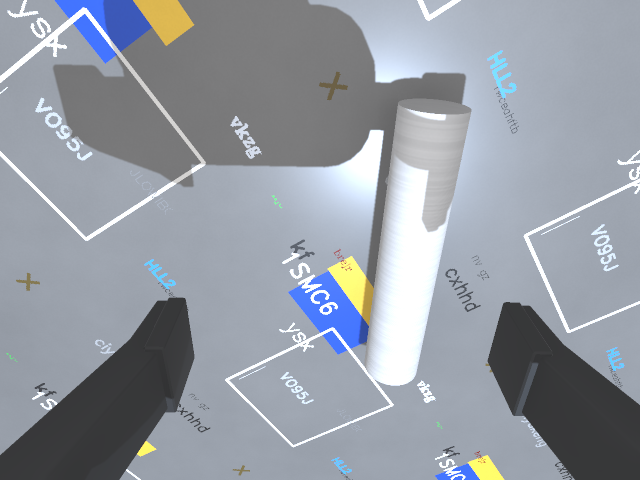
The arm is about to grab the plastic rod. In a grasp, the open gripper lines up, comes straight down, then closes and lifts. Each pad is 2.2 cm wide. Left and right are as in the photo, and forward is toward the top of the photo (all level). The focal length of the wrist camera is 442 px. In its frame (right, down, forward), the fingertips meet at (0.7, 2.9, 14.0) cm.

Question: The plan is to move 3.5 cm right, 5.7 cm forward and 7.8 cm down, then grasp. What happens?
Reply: It's held firmly, and lifts cleanly.

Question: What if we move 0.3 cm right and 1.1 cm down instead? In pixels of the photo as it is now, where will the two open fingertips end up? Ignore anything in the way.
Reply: (208, 306) and (492, 310)

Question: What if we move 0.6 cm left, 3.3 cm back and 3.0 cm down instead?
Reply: (205, 343) and (438, 346)
